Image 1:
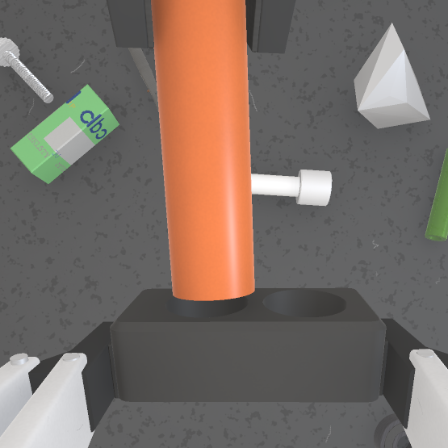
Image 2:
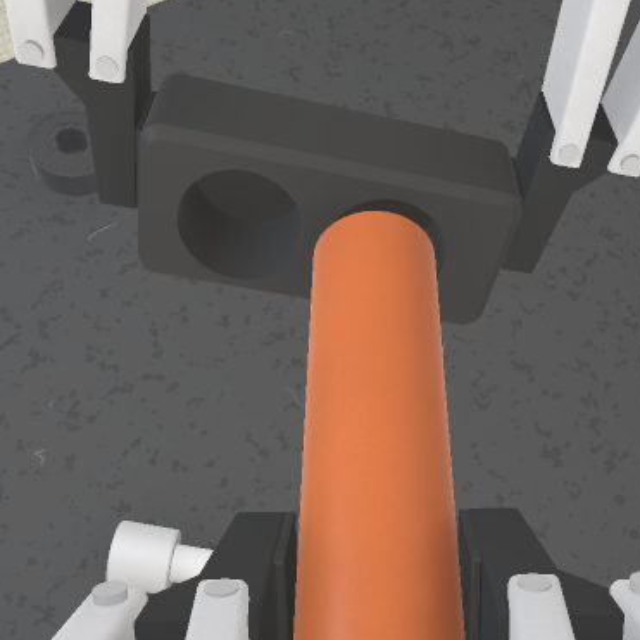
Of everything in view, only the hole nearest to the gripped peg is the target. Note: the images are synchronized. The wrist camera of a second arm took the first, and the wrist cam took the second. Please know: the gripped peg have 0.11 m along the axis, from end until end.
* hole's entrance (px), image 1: [207, 302]
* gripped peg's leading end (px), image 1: [214, 291]
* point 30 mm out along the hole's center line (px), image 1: [203, 217]
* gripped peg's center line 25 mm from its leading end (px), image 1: [210, 218]
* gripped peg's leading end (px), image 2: [374, 260]
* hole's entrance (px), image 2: [384, 253]
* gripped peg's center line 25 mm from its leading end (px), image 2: [375, 338]
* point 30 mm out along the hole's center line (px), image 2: [385, 334]
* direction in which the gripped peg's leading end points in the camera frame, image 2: [-0.01, -0.80, 0.60]
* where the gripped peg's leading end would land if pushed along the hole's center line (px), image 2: [374, 250]
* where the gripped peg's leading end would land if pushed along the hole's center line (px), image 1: [214, 302]

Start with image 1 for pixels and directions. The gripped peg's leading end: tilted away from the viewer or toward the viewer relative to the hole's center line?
toward

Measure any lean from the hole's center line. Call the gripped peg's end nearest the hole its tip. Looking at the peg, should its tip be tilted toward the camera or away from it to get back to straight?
away
